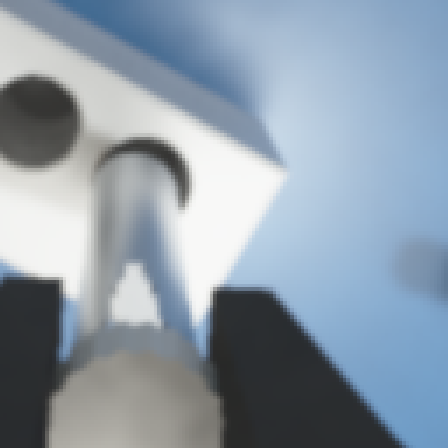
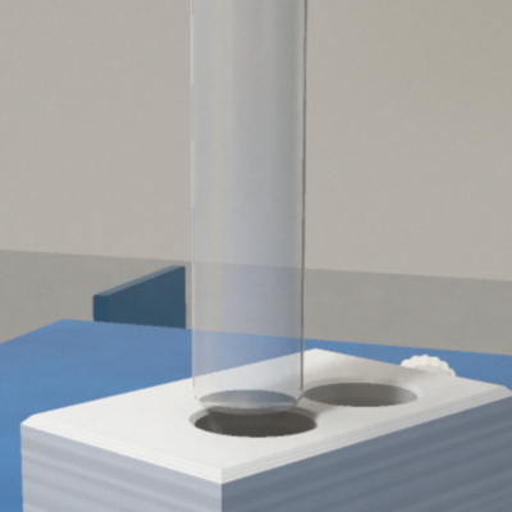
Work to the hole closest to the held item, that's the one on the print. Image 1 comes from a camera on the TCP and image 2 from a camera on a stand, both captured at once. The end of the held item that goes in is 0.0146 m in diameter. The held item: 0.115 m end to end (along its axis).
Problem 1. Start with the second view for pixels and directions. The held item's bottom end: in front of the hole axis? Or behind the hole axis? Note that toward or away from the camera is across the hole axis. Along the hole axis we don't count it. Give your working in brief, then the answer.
Tip at (247, 401), hole at (255, 419)
Gap along the axis ≈ 1.9 mm
Pushed straight in, it lands at (247, 415)
Its miss has a component of 3.9 px away from the viewer
Scale that way ≈ 1.97 px/mm
Offset = 3.9 / 1.97 = 2.0 mm
So: Behind
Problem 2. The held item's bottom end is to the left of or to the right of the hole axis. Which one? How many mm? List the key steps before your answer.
Tip at (247, 401), hole at (255, 419)
Gap along the axis ≈ 1.9 mm
Pushed straight in, it lands at (247, 415)
Its miss has a component of 8.0 px to the left
Scale that way ≈ 7.6 px/mm
Offset = 8.0 / 7.6 = 1.1 mm
So: 1.1 mm left
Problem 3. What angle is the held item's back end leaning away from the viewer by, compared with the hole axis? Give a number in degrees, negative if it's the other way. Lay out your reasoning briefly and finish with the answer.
Tip at (247, 401)
30 mm back along its center line: (248, 174)
If it were straight, that would be at (248, 174)
The difference has a component of 0.0 px away from the viewer
At about 0.82 px/mm, that's 0.0 / 0.82 = 0.0 mm
Its back end leans asin(0.0 / 30) = 0° that way
So: 0
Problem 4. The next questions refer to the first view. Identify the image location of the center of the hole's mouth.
(143, 183)
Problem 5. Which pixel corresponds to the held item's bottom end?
(133, 194)
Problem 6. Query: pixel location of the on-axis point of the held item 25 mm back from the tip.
(133, 228)
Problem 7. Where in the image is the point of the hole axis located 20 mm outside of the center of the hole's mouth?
(144, 209)
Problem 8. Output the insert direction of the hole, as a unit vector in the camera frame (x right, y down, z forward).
[0.00, -0.20, 0.98]
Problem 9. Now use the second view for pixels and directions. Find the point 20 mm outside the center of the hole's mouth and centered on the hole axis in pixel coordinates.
(256, 268)
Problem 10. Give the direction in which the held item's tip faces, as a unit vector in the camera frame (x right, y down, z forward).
[0.01, 0.98, 0.22]
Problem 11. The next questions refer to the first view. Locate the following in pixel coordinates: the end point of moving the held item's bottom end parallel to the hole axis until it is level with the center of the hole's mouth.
(133, 192)
